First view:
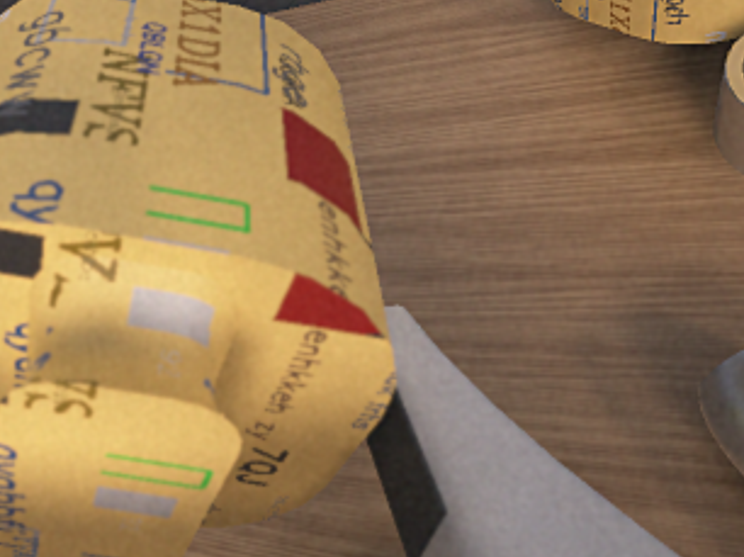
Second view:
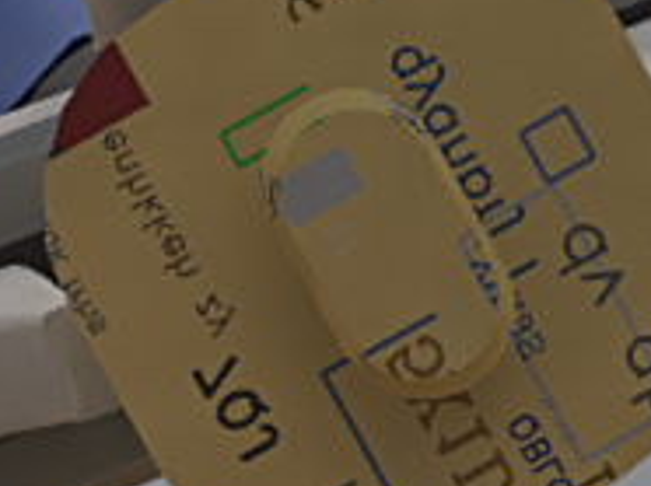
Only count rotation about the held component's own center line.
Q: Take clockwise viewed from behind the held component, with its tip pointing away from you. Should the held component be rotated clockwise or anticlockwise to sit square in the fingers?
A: anticlockwise
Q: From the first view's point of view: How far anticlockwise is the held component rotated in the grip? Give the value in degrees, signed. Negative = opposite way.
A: -8
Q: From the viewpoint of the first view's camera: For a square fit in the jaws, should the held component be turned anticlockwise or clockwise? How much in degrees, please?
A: anticlockwise, 8 deg
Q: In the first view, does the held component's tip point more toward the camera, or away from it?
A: away
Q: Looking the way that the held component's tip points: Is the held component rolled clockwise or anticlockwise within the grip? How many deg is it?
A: clockwise, 8 deg
